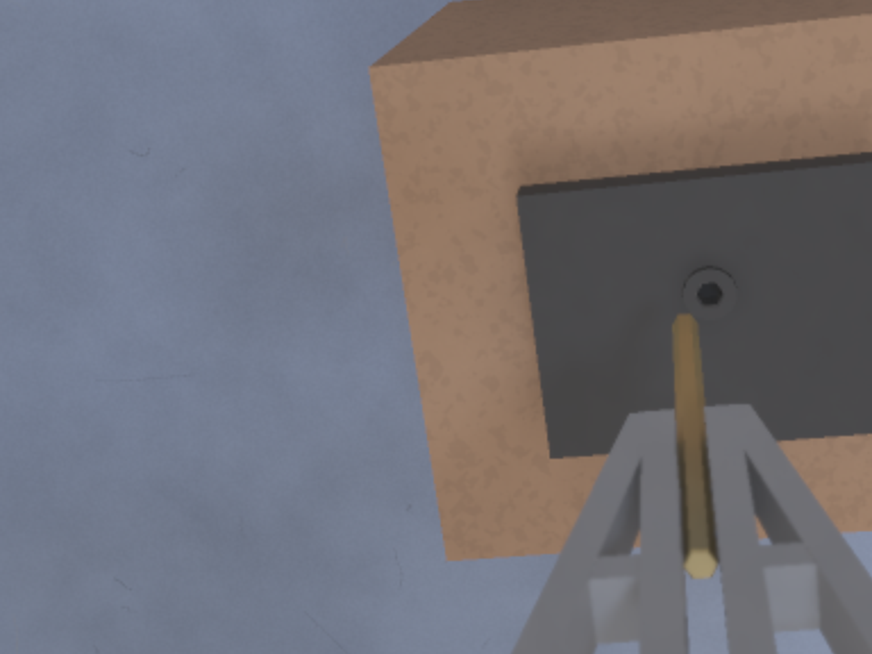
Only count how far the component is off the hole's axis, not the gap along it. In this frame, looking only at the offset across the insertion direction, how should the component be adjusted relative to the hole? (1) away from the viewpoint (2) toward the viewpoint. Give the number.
1
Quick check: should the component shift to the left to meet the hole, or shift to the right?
It should shift to the right.
